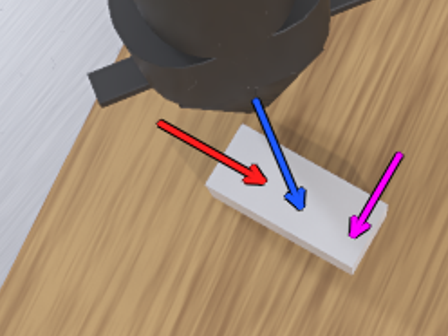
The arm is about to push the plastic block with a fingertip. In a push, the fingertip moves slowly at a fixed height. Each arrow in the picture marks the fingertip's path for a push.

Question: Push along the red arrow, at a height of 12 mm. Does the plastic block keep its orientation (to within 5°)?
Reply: Yes.
